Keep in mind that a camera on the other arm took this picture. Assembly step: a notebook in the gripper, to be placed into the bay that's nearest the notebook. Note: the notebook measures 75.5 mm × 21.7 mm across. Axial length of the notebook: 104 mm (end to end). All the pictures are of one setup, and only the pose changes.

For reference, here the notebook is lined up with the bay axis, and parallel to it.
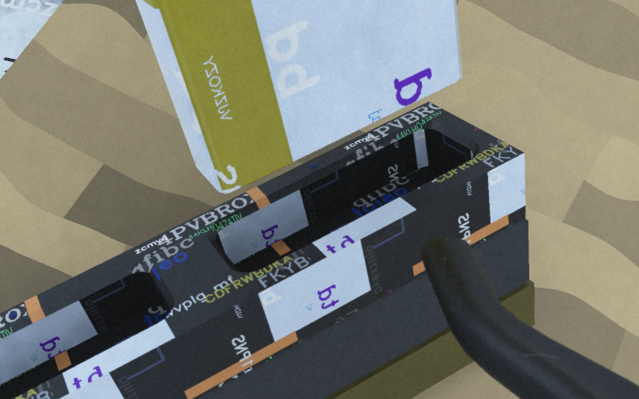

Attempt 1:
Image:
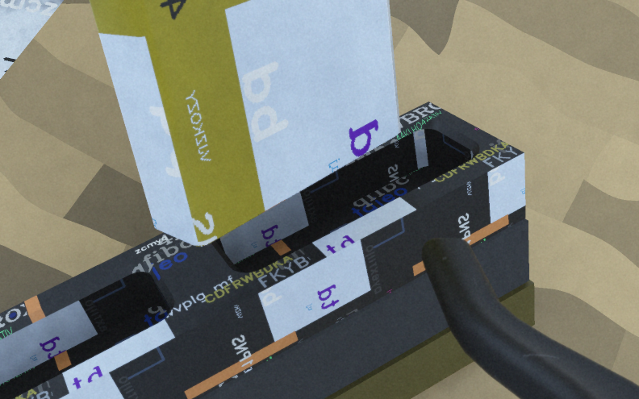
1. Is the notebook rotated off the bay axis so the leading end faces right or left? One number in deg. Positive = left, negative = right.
4
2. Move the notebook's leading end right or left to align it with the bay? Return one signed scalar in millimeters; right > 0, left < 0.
15.2
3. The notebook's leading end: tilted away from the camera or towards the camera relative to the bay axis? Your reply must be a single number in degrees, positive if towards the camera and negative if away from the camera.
9
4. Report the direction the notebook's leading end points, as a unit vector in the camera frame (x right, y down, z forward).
[0.18, 0.86, 0.48]

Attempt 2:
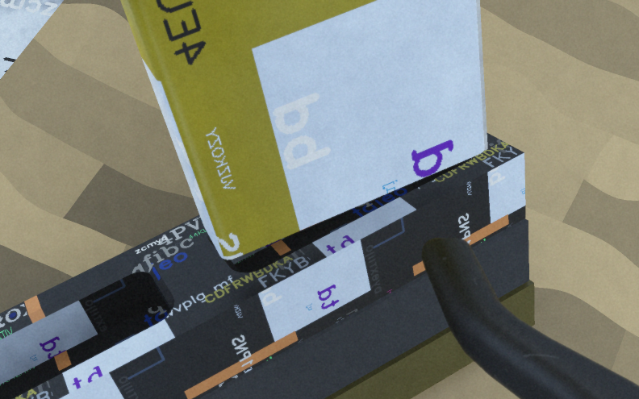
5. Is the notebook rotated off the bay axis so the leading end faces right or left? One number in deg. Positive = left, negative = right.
0
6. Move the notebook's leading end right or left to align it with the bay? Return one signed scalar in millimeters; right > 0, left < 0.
-0.1
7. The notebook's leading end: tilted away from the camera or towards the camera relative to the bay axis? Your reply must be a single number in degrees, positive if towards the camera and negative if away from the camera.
1
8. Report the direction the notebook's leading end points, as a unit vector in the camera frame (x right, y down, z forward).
[0.24, 0.76, 0.60]

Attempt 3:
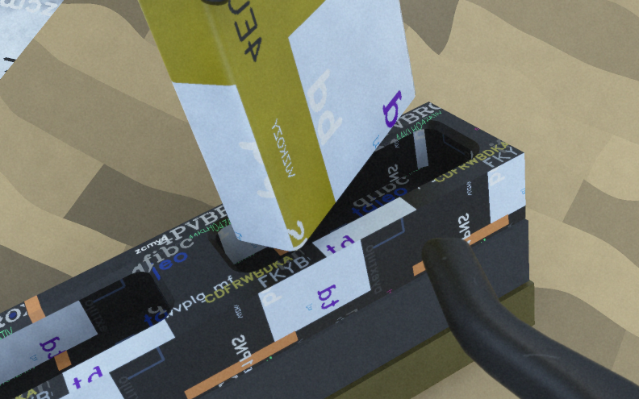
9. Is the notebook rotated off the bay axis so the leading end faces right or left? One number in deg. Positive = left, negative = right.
-3
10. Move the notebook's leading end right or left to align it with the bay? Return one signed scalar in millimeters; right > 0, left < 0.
1.5
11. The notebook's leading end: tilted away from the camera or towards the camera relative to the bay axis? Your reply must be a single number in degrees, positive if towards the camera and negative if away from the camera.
-1
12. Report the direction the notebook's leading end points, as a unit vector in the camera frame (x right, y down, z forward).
[0.29, 0.73, 0.62]

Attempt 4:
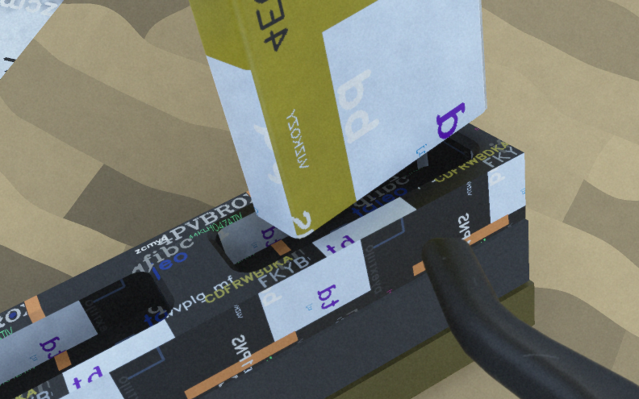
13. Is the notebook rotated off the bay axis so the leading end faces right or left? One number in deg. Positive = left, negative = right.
0
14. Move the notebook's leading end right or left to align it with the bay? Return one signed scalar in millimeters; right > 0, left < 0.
-10.4
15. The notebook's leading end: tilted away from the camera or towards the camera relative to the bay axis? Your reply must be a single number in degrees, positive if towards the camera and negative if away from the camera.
0
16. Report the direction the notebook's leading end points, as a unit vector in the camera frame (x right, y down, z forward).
[0.25, 0.75, 0.61]

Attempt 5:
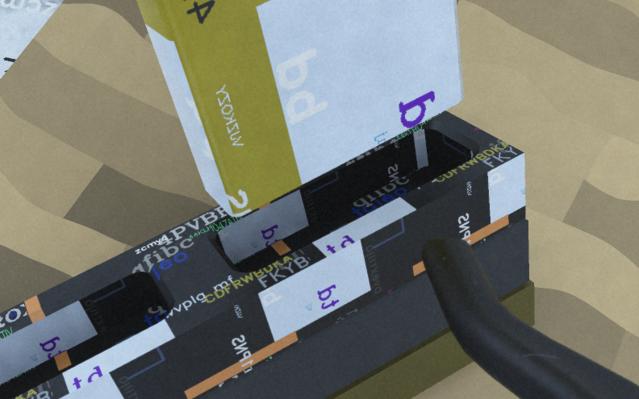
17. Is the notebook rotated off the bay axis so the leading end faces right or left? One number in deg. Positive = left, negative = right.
0
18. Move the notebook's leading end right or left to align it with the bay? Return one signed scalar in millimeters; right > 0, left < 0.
-0.3
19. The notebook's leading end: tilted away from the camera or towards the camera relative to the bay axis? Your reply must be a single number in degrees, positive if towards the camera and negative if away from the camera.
0
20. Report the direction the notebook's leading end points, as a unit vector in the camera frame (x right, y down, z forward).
[0.25, 0.75, 0.61]

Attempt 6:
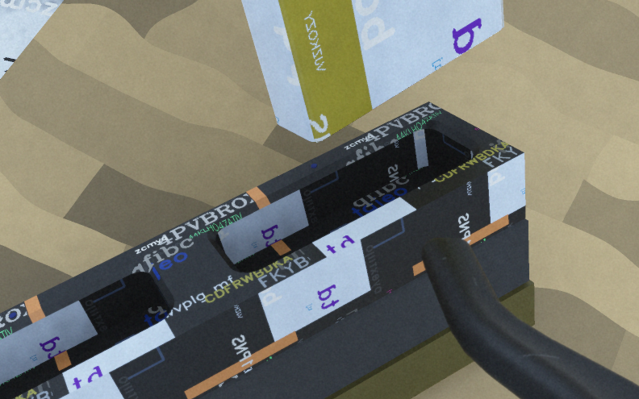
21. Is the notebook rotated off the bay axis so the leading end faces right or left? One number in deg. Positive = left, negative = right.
-1
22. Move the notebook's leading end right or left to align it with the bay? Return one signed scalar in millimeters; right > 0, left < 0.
-20.1
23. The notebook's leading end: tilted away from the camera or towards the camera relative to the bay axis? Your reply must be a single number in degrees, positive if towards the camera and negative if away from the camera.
-1
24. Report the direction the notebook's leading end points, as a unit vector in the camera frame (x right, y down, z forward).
[0.27, 0.74, 0.61]
